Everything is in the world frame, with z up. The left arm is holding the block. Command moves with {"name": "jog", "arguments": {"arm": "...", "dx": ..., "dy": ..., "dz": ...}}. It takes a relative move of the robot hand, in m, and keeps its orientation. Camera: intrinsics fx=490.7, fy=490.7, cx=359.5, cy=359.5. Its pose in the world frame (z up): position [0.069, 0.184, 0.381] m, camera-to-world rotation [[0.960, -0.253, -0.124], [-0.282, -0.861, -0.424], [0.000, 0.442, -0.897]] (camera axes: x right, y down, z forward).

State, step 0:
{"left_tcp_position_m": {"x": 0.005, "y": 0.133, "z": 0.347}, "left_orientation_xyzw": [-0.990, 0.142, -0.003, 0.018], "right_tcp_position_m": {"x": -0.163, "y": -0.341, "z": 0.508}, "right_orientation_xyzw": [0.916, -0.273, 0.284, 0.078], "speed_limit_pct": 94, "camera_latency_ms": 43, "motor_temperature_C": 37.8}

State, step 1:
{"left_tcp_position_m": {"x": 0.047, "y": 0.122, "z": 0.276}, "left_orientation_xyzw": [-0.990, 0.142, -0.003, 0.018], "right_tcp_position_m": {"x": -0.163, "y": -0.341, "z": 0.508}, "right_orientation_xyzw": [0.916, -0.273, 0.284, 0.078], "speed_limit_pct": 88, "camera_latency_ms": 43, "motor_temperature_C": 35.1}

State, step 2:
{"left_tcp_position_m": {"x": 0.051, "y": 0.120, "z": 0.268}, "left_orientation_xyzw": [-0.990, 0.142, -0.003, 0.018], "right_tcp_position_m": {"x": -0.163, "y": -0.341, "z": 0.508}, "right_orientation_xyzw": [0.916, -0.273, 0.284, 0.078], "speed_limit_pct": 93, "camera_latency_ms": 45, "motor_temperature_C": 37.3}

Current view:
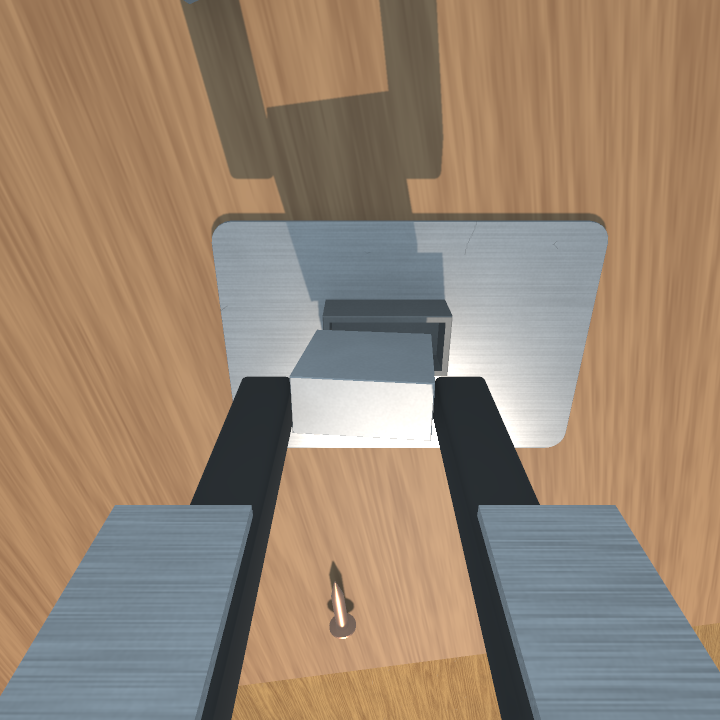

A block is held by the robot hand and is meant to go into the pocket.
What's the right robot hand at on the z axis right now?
0.508

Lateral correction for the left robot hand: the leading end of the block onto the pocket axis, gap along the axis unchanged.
{"name": "jog", "arguments": {"arm": "left", "dx": 0.005, "dy": 0.000, "dz": 0.000}}

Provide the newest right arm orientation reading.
[0.916, -0.273, 0.284, 0.078]
